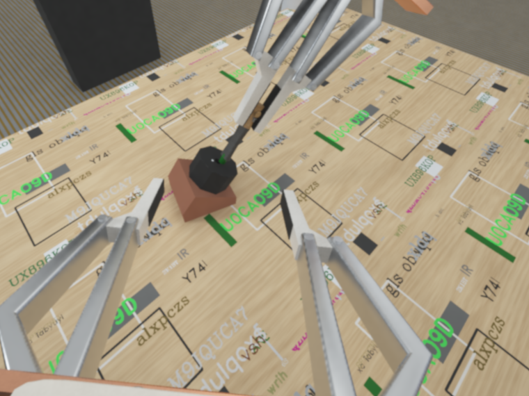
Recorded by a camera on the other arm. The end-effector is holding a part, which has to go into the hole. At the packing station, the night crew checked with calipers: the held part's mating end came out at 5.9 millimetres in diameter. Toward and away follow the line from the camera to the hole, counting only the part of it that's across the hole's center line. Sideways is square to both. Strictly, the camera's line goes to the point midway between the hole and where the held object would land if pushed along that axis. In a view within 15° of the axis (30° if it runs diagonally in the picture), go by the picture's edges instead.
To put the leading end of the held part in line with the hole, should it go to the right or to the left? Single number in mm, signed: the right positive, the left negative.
-3.3
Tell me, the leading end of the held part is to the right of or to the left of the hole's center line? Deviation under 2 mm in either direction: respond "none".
Right
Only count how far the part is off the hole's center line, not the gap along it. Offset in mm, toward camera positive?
2.8 mm
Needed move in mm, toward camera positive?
-2.8 mm
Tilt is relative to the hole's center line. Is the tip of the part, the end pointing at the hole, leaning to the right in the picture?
Yes
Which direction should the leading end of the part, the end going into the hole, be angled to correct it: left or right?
left
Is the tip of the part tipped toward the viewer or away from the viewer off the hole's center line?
Toward
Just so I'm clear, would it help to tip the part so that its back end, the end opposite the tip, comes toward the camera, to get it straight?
Yes
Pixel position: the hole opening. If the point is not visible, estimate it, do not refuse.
(217, 161)
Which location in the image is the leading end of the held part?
(221, 162)
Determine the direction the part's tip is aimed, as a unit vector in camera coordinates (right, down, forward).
[-0.48, 0.73, 0.48]
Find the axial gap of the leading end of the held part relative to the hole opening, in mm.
3.0 mm
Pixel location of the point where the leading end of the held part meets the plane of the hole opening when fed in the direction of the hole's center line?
(219, 164)
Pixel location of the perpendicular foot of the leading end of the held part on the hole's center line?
(219, 158)
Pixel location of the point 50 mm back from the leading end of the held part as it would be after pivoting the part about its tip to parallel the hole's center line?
(253, 117)
